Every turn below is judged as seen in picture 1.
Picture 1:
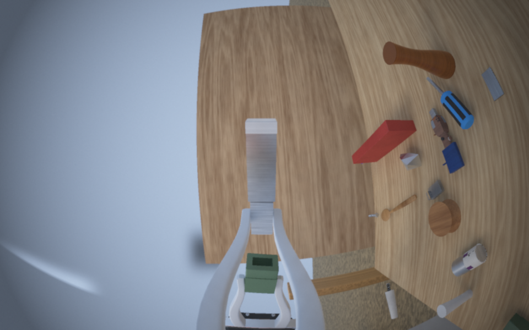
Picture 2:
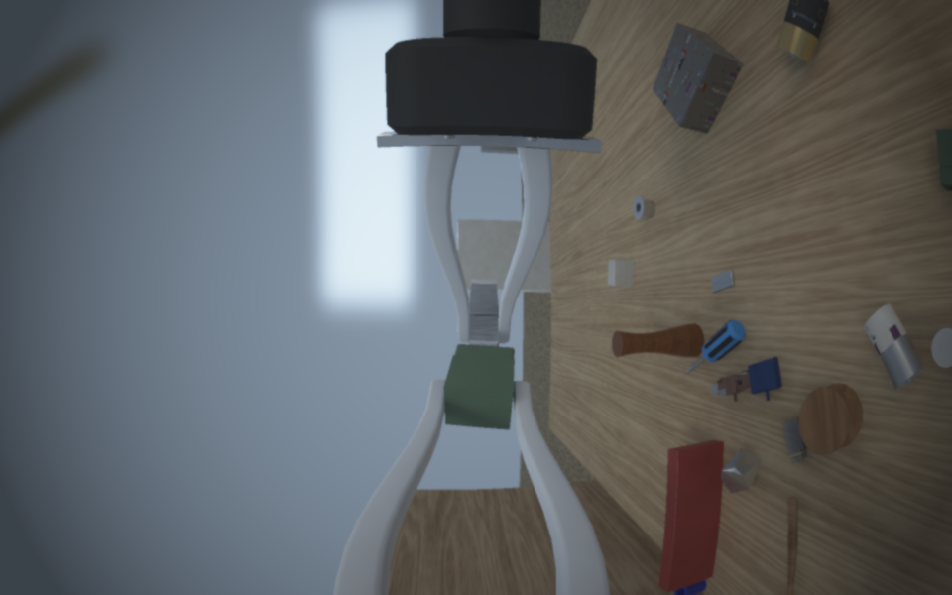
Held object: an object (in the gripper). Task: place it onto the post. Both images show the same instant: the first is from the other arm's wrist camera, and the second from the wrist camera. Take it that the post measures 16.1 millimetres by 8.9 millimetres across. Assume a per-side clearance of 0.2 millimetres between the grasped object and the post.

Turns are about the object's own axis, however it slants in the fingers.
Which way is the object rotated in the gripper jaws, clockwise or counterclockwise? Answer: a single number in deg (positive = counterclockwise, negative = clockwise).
1

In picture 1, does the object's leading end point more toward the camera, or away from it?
Toward
